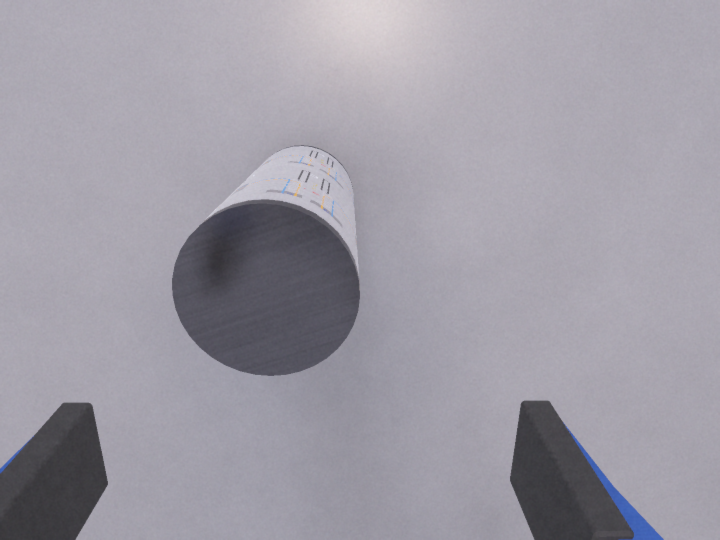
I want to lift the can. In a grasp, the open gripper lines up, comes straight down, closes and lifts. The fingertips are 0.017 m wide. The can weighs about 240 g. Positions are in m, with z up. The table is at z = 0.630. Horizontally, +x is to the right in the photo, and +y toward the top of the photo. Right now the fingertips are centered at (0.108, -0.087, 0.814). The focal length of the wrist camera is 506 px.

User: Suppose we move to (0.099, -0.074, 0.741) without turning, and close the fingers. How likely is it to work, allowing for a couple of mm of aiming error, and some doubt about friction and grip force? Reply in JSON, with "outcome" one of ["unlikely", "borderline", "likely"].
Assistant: {"outcome": "likely"}

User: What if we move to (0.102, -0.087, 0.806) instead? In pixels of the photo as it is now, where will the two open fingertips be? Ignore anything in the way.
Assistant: (94, 418) and (478, 416)

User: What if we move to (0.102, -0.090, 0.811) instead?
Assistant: (81, 449) and (481, 446)

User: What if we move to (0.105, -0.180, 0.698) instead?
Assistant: (241, 441) and (413, 440)
